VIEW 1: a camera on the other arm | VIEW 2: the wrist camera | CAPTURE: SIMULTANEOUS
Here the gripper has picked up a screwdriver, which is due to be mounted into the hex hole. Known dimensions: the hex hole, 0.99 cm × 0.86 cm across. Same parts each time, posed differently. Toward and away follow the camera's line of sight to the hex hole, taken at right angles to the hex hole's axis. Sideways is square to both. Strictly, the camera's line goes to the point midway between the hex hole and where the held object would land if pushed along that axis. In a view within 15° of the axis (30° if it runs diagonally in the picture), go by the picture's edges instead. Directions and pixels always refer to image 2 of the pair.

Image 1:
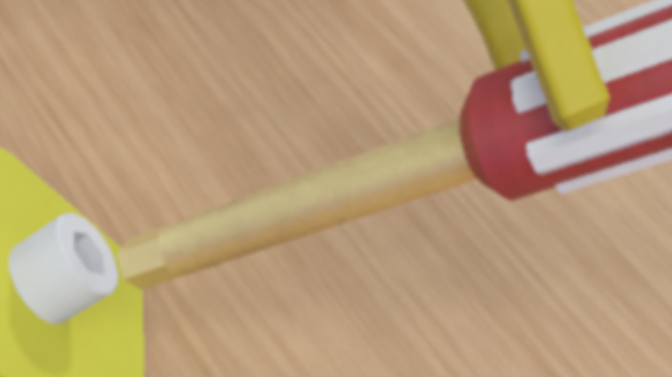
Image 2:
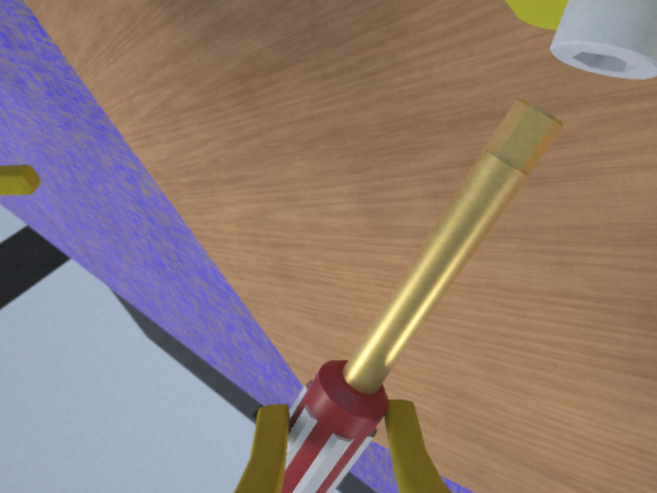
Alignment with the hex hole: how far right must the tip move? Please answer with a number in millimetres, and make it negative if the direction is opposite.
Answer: +6.1

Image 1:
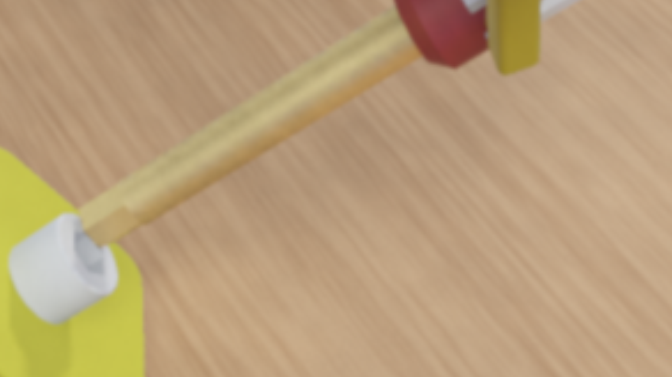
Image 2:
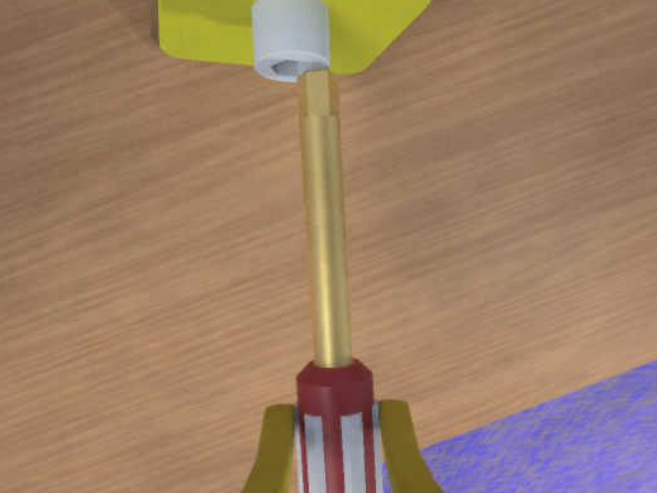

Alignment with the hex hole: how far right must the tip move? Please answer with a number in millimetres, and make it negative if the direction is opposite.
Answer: -5.5
